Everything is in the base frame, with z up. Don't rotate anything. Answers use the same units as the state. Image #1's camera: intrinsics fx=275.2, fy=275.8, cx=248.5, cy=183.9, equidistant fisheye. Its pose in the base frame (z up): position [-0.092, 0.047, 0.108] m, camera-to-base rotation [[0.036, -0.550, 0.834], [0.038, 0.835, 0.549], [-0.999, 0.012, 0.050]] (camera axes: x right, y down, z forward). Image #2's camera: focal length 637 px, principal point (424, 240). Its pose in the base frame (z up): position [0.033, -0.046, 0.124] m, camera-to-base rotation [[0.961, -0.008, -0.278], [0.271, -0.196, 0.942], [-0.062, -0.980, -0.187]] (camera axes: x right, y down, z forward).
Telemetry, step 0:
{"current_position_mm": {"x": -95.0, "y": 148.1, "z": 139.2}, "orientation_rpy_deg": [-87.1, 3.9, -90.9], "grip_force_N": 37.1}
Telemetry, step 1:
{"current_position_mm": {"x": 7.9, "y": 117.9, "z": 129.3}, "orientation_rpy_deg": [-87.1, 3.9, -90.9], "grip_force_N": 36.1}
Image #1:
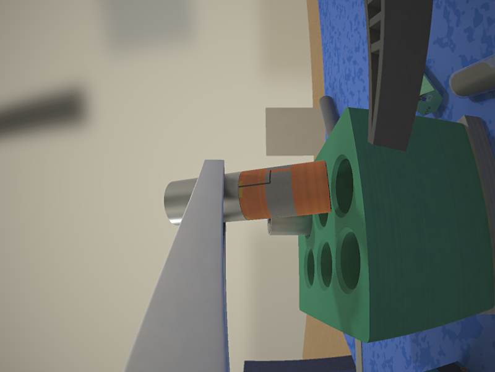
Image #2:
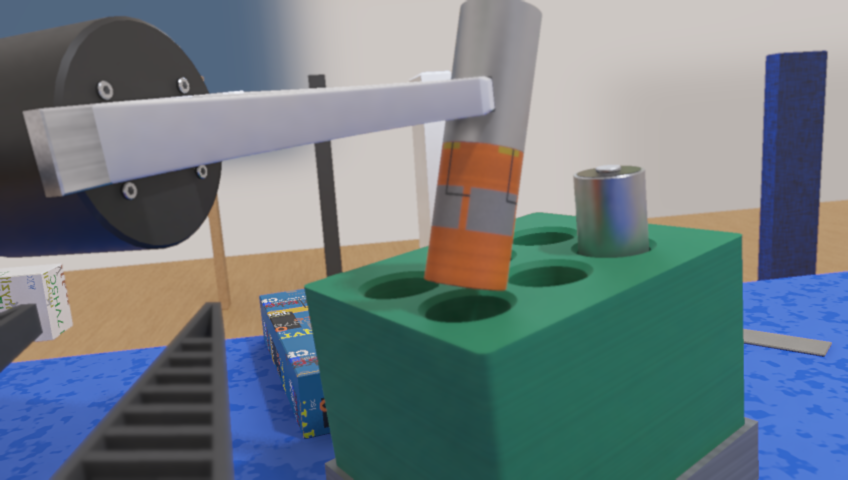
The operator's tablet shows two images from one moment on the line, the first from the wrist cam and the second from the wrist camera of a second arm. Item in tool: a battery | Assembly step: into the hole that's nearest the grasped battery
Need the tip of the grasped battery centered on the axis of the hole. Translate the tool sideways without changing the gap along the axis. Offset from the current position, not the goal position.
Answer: {"x": 0.0, "y": -0.1, "z": 0.0}
